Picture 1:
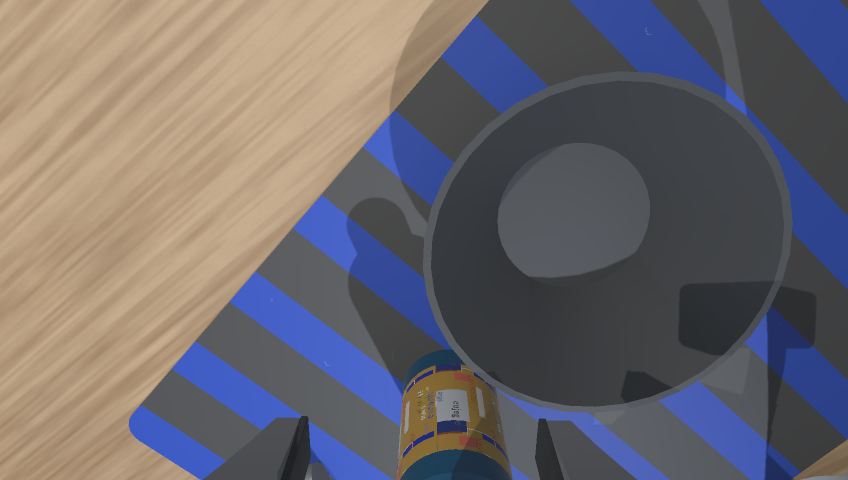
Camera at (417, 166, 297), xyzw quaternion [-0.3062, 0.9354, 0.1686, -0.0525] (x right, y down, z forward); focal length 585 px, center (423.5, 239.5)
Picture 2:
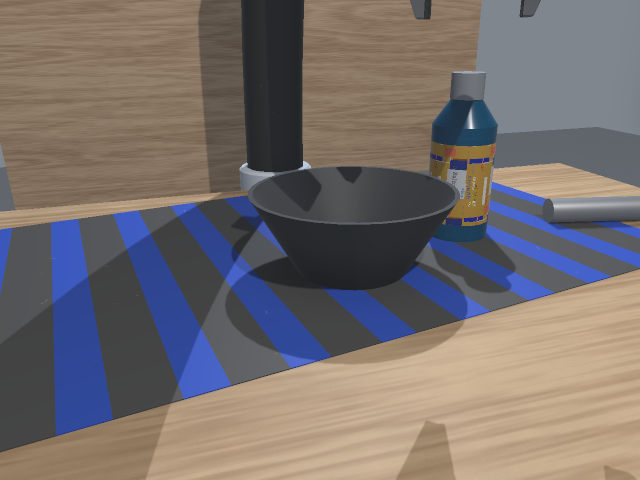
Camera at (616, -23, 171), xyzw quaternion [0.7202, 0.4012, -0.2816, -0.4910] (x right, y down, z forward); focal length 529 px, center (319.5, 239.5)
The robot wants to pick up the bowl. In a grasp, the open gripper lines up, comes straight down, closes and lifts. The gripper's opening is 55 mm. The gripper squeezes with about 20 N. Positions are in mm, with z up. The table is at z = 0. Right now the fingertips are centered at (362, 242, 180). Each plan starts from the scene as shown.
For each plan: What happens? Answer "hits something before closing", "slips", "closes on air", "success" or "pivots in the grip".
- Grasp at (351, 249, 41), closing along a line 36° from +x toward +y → pivots in the grip
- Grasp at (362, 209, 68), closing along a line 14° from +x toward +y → closes on air
